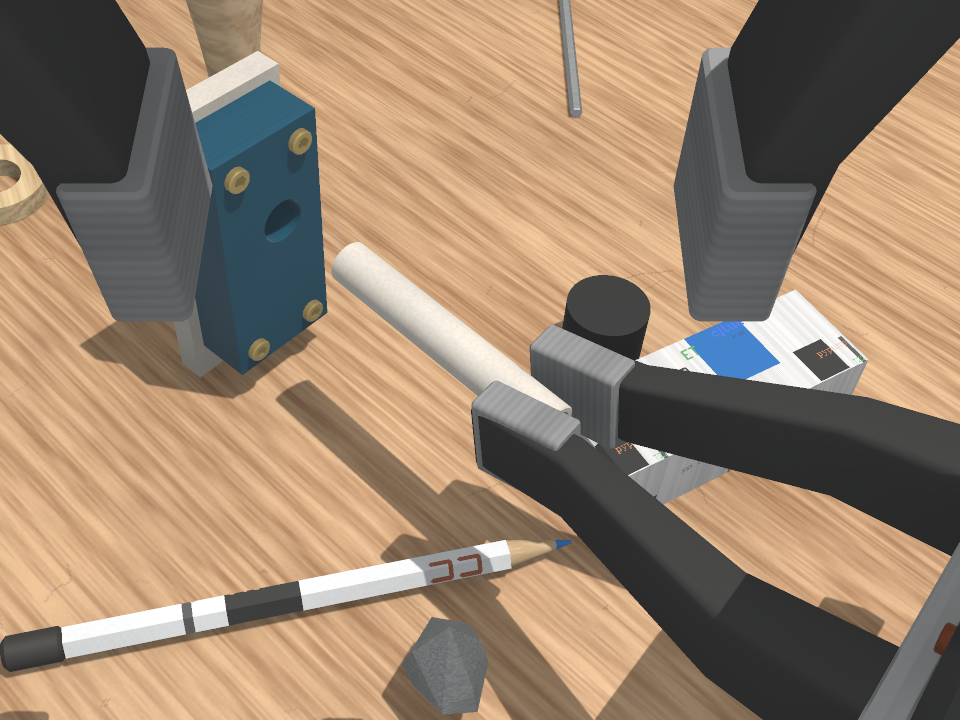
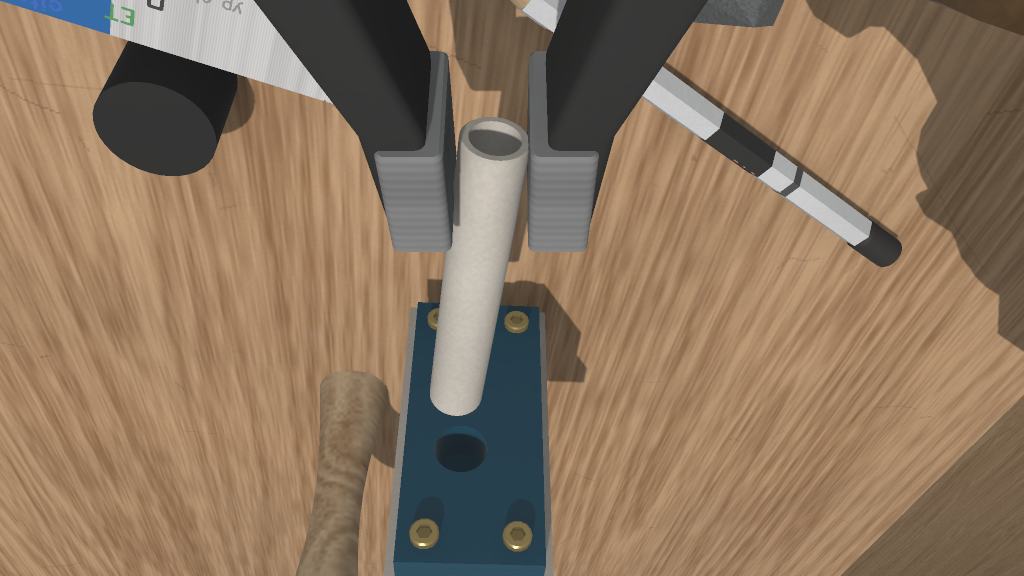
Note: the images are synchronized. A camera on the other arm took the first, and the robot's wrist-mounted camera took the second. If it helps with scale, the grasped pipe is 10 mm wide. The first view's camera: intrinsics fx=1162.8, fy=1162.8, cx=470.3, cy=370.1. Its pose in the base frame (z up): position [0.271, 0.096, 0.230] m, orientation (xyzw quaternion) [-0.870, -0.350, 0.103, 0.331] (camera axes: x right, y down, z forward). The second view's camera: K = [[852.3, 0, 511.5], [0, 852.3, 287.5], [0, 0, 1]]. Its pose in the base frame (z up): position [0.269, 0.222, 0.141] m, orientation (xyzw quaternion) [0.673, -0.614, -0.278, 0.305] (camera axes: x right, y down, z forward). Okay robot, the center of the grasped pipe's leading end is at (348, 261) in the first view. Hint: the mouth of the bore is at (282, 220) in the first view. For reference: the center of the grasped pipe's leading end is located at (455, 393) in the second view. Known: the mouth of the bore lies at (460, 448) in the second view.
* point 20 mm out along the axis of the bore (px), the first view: (345, 264)
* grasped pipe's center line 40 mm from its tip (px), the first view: (476, 364)
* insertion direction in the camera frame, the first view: [-0.75, -0.52, 0.39]
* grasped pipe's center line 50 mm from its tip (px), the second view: (485, 202)
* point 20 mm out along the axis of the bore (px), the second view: (462, 394)
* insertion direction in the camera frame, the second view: [-0.06, 0.66, 0.75]
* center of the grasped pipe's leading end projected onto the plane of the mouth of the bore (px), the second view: (454, 446)
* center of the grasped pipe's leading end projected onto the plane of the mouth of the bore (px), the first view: (287, 219)
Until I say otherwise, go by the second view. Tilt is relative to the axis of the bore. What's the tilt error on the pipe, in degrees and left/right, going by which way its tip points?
4° left
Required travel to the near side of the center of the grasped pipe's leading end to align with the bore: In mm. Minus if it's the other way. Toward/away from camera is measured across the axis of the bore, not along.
0
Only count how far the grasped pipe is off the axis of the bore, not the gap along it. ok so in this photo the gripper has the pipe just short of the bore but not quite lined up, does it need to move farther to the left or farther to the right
farther to the right
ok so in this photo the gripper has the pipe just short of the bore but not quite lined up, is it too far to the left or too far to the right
too far to the left
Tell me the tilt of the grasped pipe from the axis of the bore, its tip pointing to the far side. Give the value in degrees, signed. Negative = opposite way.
0
